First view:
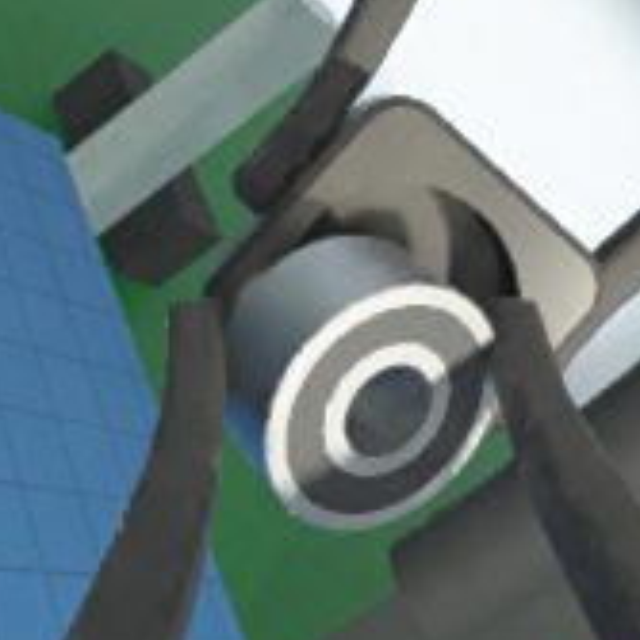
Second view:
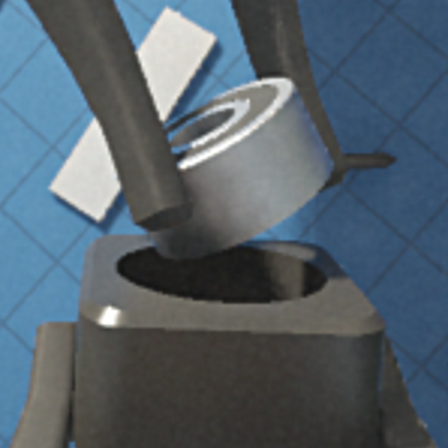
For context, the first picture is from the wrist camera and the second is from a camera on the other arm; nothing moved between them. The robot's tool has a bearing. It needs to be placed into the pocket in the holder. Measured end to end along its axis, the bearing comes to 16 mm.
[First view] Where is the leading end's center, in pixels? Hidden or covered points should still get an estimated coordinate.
[329, 352]
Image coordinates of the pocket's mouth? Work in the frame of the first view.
[401, 302]
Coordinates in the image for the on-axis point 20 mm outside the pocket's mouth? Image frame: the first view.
[419, 330]
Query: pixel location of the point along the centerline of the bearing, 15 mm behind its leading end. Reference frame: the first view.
[385, 408]
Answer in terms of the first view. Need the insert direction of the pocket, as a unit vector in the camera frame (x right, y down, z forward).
[-0.02, 0.02, 1.00]
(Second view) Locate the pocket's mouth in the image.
[220, 269]
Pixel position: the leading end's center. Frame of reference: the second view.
[242, 202]
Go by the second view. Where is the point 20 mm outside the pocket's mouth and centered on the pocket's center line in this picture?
[227, 152]
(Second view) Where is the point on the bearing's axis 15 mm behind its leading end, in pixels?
[203, 130]
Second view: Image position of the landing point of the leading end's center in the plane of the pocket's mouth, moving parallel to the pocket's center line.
[239, 253]
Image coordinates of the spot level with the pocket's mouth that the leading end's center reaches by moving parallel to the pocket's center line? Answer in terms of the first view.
[325, 337]
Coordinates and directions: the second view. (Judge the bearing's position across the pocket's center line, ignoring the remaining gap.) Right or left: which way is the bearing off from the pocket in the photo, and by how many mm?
Right, 3 mm
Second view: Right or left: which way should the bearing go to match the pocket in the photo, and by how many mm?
Left, 3 mm
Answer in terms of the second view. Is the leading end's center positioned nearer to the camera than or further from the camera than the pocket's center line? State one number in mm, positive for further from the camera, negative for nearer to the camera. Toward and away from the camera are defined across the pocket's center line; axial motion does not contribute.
+12
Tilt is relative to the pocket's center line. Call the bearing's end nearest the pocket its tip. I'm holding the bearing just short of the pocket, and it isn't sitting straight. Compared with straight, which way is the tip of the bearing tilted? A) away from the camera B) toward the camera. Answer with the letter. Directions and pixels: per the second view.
A
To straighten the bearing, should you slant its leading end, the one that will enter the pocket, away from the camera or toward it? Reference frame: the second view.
toward
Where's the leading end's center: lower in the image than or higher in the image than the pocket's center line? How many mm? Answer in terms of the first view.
lower, 5 mm
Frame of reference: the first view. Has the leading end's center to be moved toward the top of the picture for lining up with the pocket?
yes
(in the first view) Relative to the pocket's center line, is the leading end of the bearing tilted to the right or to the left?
left
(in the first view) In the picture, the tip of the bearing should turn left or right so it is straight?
right
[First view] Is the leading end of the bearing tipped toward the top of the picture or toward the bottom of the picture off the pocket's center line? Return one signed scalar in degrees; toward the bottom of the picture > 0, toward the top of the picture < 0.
-17
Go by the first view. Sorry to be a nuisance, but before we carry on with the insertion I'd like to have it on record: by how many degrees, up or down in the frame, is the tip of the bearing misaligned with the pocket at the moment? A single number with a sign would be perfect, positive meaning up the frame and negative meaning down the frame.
+17°
